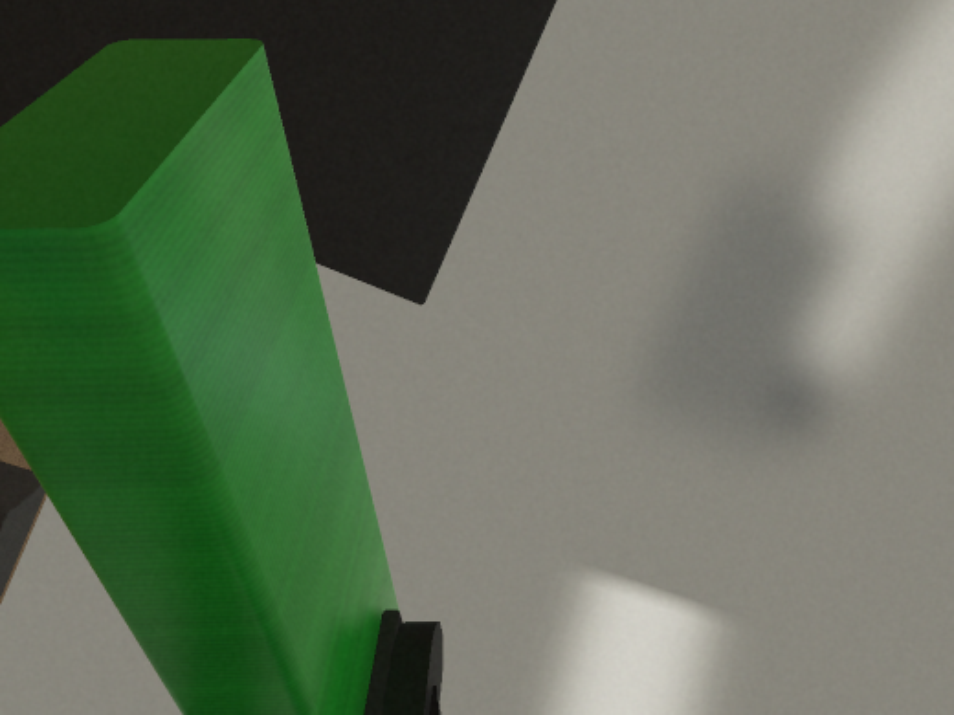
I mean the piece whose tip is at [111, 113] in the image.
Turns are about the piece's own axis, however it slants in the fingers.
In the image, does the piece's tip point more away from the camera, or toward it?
toward

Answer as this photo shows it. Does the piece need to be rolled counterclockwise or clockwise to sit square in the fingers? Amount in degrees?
0°

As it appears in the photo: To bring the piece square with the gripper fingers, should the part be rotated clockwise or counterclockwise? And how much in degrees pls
0°
